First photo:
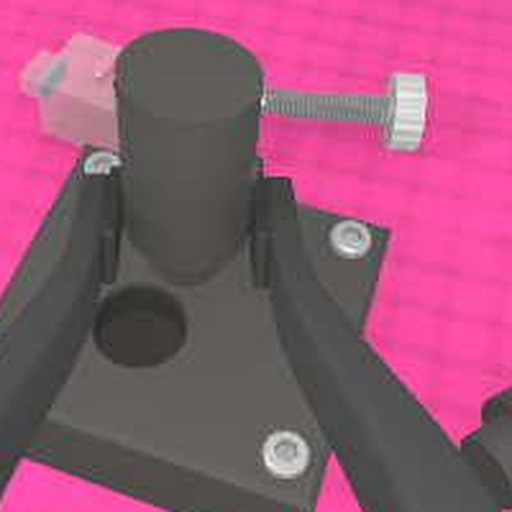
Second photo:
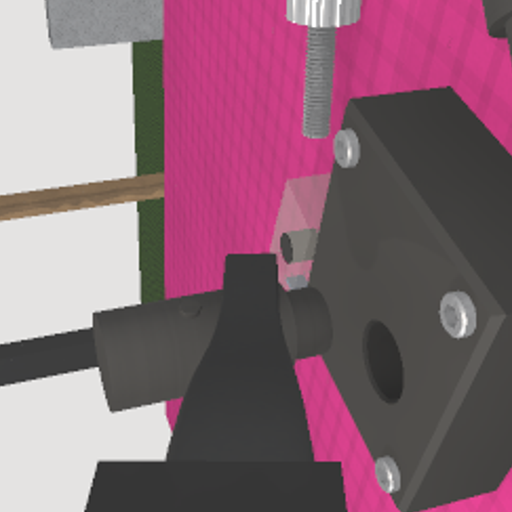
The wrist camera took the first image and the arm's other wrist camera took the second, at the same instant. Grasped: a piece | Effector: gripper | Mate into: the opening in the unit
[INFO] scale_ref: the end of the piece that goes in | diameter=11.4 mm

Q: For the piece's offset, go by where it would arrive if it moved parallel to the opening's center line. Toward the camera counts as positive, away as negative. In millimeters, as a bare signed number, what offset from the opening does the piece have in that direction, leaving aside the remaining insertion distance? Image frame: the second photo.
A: -1.4
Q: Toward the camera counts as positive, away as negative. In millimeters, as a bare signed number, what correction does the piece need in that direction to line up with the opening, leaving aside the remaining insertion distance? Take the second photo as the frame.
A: 1.4
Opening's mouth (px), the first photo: (139, 323)
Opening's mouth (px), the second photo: (382, 361)
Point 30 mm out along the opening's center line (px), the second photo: (206, 399)
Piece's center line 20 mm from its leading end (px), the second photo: (201, 343)
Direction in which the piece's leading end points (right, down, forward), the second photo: [0.95, -0.18, 0.25]
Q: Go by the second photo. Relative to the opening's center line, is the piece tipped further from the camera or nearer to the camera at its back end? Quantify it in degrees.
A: 0°
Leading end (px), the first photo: (185, 254)
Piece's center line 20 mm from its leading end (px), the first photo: (187, 162)
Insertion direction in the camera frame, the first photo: [0.01, 0.63, 0.77]
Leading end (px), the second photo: (318, 320)
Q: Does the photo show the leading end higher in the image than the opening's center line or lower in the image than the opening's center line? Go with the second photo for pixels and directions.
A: Higher
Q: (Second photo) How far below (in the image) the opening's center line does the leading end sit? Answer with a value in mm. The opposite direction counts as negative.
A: -8.8
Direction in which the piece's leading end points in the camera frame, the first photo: [0.01, 0.63, 0.78]
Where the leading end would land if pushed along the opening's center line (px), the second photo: (367, 310)
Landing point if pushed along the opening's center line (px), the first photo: (184, 288)
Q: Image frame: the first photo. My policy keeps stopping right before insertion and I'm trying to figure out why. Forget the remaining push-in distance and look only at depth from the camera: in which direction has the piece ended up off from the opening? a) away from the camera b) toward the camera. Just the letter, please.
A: a
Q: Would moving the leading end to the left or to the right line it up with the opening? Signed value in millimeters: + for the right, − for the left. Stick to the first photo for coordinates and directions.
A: -6.6
